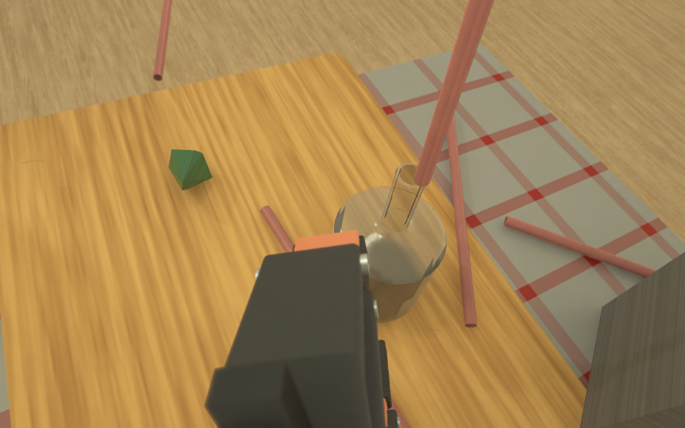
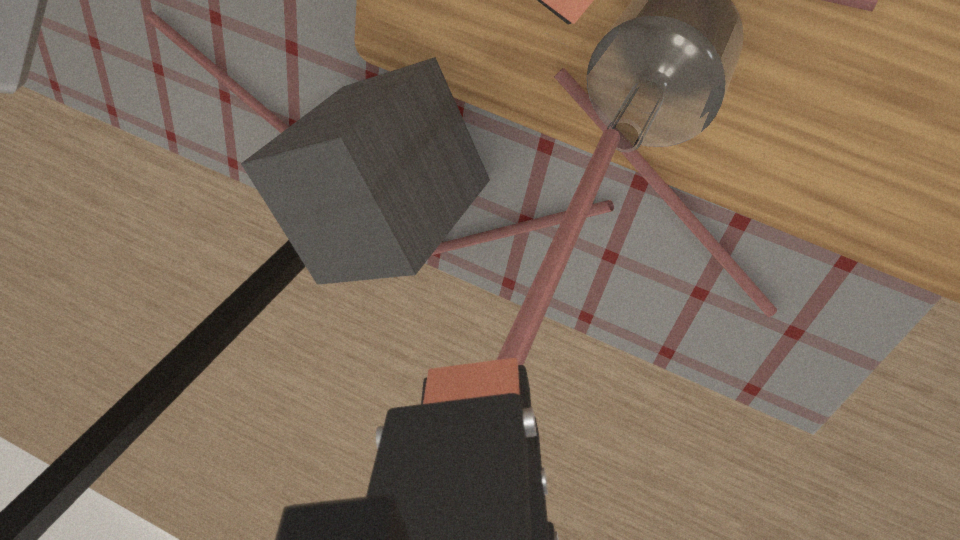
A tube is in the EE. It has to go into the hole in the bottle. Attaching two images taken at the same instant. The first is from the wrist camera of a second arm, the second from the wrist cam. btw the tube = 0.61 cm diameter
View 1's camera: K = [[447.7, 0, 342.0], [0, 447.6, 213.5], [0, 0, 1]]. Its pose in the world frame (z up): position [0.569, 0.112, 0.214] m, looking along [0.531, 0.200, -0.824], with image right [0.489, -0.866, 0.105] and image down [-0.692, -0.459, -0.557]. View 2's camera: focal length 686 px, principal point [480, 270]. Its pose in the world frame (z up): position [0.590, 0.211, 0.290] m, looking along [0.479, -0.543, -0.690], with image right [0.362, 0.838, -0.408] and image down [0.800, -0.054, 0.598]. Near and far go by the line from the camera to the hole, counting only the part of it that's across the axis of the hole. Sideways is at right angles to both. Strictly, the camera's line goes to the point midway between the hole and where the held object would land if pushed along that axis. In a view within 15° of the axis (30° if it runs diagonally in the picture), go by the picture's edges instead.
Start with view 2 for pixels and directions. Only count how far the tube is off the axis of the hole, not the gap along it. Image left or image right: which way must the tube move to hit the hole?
Image right

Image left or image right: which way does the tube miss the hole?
Image left

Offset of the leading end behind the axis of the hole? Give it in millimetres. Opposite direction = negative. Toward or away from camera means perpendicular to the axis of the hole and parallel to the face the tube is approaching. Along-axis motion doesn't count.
2.4

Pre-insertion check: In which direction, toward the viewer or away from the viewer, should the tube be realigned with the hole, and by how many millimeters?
Toward the viewer, 2.4 mm

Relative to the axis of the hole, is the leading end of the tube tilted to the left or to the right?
left

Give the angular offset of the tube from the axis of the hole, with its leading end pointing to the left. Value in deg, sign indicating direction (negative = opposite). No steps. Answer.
4
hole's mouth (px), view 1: [412, 174]
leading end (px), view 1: [421, 180]
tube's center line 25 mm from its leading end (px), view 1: [438, 129]
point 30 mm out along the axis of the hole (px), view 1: [433, 115]
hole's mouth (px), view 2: [624, 136]
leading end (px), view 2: [611, 136]
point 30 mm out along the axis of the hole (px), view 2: [598, 182]
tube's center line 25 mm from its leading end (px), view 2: [593, 176]
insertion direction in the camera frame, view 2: [0.41, -0.60, 0.69]
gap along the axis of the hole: 0.3 mm
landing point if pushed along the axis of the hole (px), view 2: [611, 136]
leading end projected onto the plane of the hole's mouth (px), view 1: [421, 180]
